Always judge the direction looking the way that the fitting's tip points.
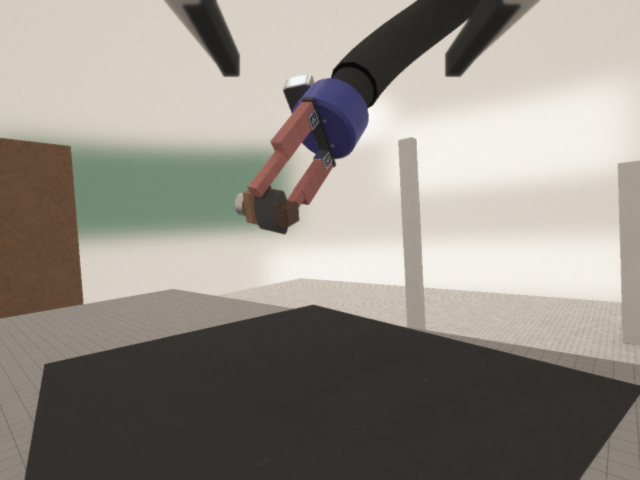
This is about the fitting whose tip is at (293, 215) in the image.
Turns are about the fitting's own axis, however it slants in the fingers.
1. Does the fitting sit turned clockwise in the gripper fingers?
No
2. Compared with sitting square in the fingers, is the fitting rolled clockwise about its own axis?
No
